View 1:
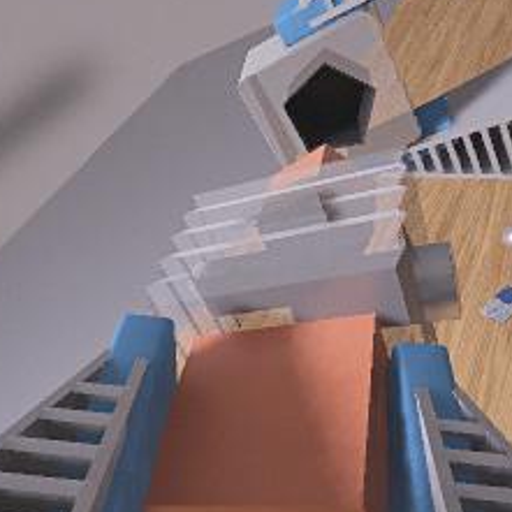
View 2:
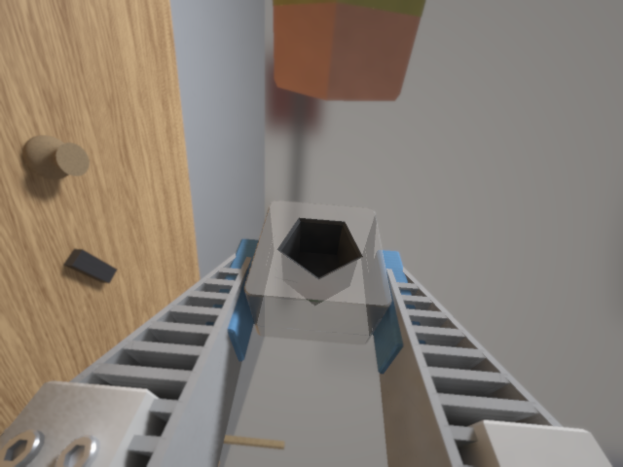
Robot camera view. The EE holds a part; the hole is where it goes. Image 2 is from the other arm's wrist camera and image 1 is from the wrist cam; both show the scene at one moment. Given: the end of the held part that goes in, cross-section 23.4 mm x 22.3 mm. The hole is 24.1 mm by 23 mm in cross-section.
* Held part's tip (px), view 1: (324, 190)
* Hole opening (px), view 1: (331, 112)
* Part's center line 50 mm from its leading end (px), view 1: (291, 352)
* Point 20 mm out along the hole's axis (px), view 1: (332, 143)
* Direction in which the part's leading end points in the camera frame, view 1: [0.19, -0.68, 0.71]
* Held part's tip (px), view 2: (336, 91)
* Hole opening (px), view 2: (320, 242)
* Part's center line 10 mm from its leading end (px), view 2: (345, 24)
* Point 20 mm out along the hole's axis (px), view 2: (326, 190)
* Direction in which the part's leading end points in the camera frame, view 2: [-0.08, 0.78, 0.62]
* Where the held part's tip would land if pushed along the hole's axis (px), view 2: (320, 237)
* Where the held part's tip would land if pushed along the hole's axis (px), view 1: (323, 116)
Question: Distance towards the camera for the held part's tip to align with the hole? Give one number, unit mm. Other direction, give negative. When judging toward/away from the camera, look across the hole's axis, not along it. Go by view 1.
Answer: 1.0
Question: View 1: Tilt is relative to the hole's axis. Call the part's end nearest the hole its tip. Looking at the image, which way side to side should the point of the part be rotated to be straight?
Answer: Left
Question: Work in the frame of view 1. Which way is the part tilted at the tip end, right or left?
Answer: Right
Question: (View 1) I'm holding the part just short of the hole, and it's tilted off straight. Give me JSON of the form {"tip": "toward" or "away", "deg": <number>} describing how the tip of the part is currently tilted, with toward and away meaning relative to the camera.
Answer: {"tip": "toward", "deg": 2}
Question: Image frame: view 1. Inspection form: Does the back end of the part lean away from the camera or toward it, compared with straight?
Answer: The back end leans 2° away from the camera.
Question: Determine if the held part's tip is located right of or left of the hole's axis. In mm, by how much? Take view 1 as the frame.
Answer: Left, 2.1 mm
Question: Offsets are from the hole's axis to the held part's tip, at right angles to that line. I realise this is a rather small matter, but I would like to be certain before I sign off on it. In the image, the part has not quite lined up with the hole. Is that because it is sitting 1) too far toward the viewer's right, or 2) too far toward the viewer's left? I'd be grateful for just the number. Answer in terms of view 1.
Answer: 2
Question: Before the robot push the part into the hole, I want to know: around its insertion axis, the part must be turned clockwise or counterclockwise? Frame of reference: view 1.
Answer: Counterclockwise
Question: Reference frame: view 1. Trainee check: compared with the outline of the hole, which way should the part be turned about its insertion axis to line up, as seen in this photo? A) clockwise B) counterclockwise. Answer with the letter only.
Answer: B
